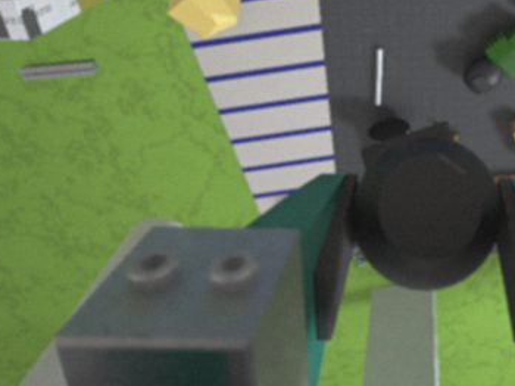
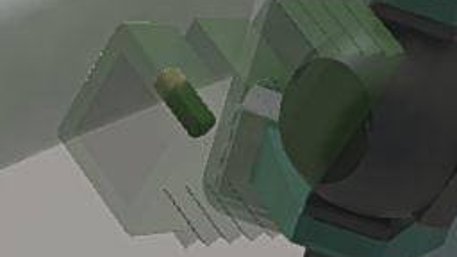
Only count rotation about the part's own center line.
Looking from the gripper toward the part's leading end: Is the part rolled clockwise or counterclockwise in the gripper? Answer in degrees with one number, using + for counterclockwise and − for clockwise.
20.6
